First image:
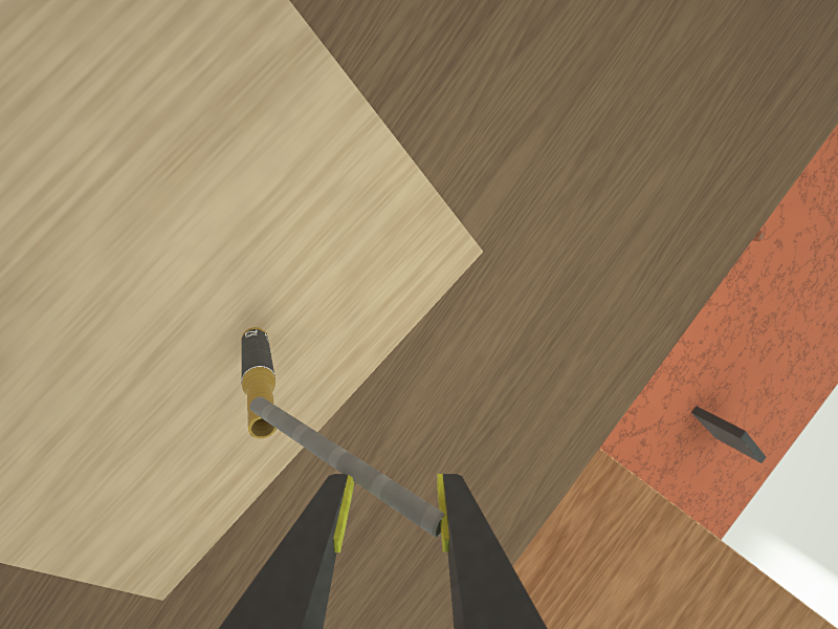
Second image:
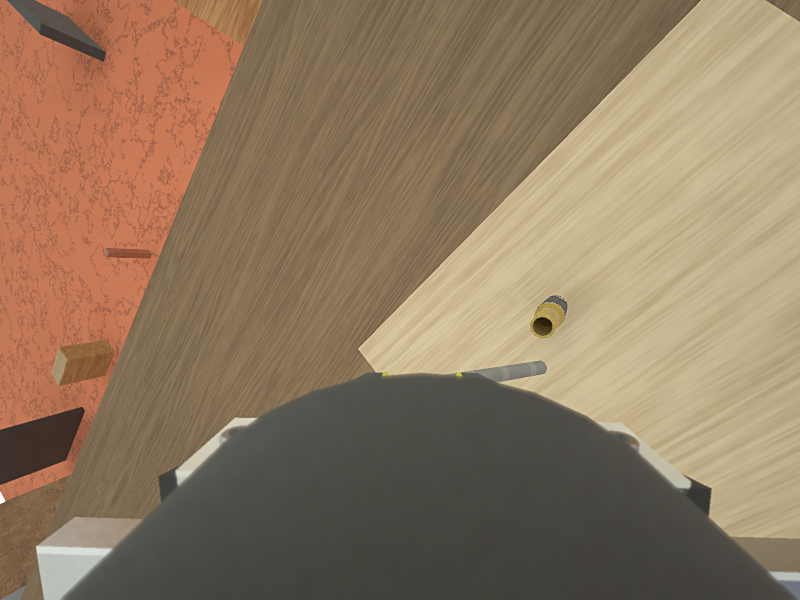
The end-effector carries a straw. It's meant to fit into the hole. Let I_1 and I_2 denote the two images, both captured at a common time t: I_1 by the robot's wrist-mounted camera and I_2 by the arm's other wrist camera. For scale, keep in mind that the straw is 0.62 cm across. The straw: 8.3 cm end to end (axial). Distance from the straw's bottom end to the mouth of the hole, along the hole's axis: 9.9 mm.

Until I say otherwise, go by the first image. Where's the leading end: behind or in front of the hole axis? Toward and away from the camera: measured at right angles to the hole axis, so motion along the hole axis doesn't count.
In front

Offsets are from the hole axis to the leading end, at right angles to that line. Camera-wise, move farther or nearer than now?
Farther

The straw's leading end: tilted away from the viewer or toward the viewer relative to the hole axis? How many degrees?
2.2° toward

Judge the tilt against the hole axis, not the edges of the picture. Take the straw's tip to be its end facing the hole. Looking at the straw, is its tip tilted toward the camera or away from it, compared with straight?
toward

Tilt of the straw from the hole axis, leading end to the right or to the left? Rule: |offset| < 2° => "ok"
Left

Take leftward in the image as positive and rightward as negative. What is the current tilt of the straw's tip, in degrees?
30.3°

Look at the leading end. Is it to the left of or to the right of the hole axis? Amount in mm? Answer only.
1.3 mm left

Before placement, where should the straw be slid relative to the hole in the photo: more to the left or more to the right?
It should be slid more to the right.
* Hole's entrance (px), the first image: (263, 427)
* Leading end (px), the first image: (257, 404)
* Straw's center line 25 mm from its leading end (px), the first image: (300, 432)
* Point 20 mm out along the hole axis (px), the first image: (265, 458)
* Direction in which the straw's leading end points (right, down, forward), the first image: [-0.81, -0.26, 0.53]
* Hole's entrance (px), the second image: (542, 326)
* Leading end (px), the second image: (540, 367)
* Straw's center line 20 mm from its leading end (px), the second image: (511, 372)
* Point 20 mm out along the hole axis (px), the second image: (538, 333)
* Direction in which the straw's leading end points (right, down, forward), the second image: [0.83, 0.00, 0.55]
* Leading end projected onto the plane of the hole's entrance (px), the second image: (542, 362)
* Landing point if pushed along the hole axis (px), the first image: (256, 391)
